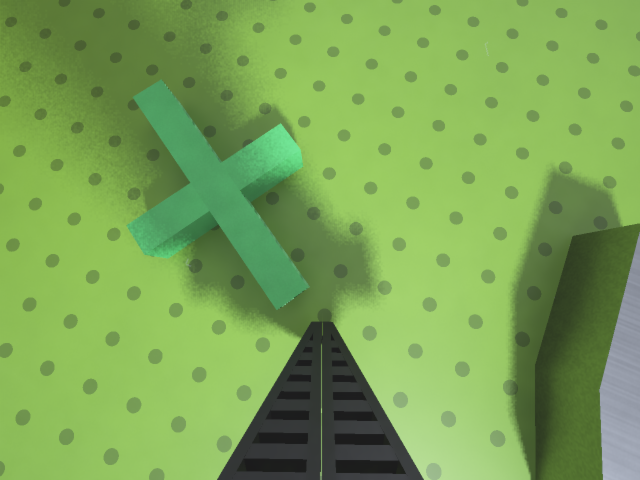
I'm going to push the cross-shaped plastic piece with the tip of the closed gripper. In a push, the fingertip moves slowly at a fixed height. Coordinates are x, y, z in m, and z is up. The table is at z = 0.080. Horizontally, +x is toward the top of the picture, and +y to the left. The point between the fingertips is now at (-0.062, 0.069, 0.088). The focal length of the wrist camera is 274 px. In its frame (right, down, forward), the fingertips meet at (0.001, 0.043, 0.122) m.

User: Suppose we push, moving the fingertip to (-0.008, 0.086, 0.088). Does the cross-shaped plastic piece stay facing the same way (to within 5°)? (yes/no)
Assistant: no
